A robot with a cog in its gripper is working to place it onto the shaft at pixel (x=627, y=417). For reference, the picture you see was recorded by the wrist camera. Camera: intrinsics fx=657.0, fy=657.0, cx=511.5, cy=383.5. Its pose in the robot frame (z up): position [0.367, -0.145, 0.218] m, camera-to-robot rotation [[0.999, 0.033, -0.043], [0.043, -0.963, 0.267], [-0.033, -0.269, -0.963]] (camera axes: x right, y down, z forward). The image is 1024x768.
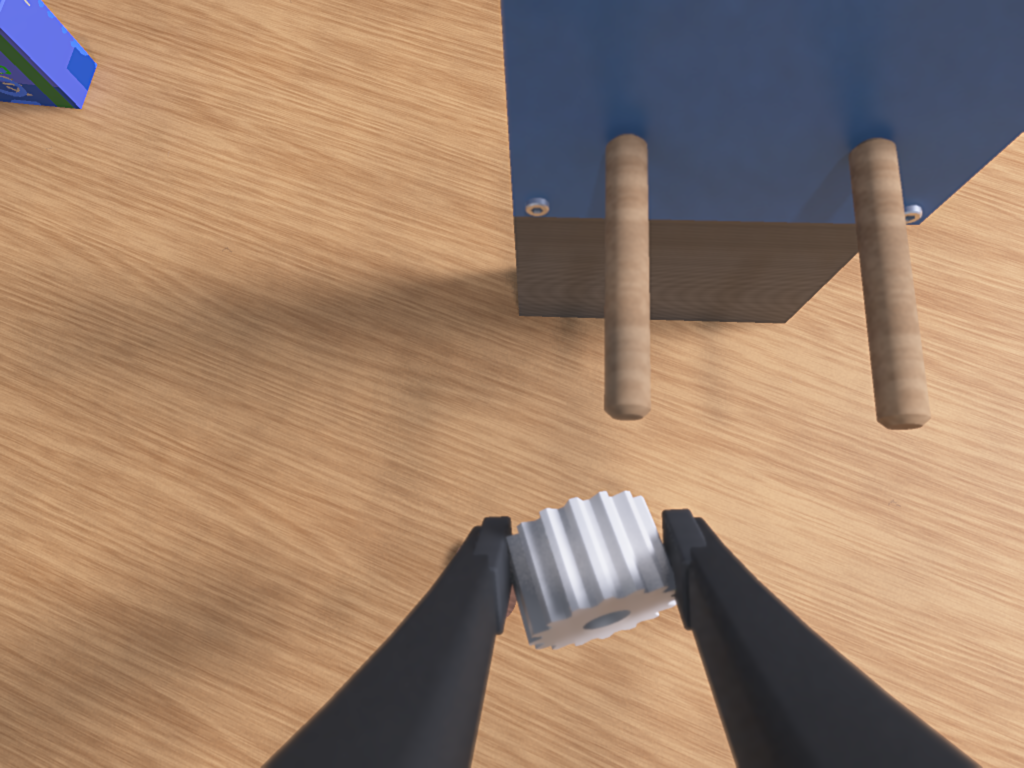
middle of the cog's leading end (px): [574, 528]
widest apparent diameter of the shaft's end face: 31 px
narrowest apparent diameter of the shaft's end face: 7 px
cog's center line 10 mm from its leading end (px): [592, 577]
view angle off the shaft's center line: 77°
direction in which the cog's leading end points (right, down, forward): [-0.27, -0.79, 0.55]
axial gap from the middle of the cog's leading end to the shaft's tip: 17.1 mm
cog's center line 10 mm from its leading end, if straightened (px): [573, 582]
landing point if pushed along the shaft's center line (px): [576, 440]
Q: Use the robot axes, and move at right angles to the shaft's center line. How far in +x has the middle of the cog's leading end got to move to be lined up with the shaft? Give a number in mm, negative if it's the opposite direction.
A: 7.1
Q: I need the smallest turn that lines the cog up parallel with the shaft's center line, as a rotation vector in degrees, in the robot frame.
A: [18, 0, -19]
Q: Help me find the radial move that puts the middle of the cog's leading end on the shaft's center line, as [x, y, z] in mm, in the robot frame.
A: [7.1, 0.0, 22.3]
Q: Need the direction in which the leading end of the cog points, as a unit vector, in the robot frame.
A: [-0.32, 0.90, -0.31]
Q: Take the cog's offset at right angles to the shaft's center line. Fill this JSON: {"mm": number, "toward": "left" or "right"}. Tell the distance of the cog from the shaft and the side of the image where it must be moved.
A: {"mm": 9.2, "toward": "right"}
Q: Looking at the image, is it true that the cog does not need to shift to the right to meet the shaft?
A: No
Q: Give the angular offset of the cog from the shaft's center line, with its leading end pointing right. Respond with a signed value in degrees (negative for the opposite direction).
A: -20
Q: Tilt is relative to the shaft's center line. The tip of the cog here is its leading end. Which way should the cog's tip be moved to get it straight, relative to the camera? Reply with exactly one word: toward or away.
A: toward
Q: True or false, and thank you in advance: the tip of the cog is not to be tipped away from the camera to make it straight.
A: True
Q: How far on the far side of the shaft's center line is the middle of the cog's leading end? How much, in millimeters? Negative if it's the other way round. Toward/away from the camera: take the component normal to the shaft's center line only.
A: 21.6
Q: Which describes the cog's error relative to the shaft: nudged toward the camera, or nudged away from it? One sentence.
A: It's nudged away from the camera.
